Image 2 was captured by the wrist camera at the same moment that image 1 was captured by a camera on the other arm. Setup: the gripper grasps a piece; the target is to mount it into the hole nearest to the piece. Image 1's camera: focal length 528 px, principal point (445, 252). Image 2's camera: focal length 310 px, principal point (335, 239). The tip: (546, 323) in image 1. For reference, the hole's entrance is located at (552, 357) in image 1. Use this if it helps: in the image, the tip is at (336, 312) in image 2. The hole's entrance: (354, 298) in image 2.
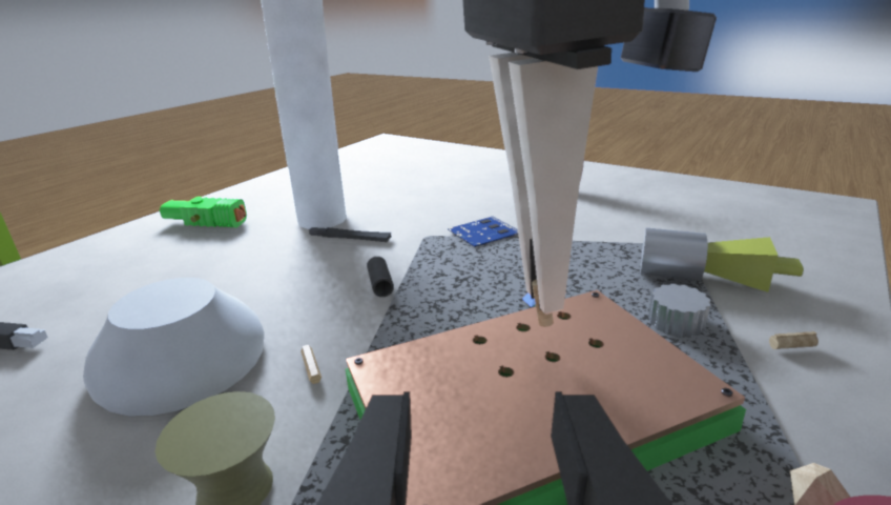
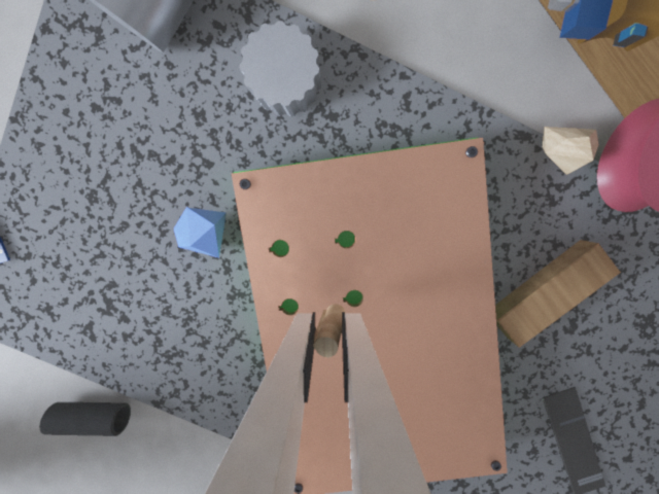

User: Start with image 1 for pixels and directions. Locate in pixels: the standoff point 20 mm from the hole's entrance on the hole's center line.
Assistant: (554, 326)
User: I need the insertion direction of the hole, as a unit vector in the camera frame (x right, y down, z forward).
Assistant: [0.04, 0.90, 0.44]
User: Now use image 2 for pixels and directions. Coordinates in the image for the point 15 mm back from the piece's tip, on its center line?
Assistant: (330, 332)
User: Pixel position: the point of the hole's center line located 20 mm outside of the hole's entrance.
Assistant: (357, 314)
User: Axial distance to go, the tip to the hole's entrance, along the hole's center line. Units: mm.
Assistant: 17 mm
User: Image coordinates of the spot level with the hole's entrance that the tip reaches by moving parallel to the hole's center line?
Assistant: (336, 299)
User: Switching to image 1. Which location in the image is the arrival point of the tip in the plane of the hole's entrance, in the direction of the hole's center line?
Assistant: (544, 348)
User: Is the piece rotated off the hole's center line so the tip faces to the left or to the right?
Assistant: right
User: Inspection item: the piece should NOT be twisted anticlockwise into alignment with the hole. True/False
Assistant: False
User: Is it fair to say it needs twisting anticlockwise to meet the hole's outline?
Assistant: Yes
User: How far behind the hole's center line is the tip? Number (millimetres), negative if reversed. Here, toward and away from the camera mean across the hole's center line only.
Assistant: +7
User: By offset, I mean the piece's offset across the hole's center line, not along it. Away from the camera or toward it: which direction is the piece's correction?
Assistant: Toward the camera.
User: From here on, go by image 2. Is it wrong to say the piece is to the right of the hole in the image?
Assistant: Yes
